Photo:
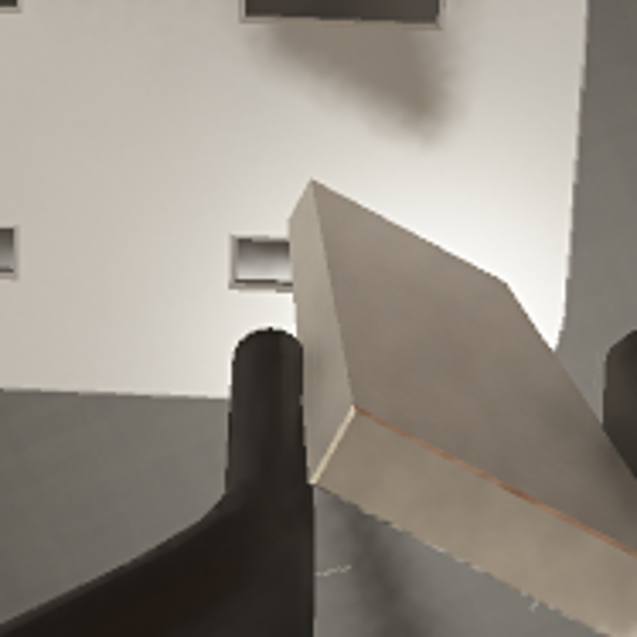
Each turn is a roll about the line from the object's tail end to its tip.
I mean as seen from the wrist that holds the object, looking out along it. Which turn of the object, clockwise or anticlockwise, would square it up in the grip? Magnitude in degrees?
Anticlockwise, 28 degrees
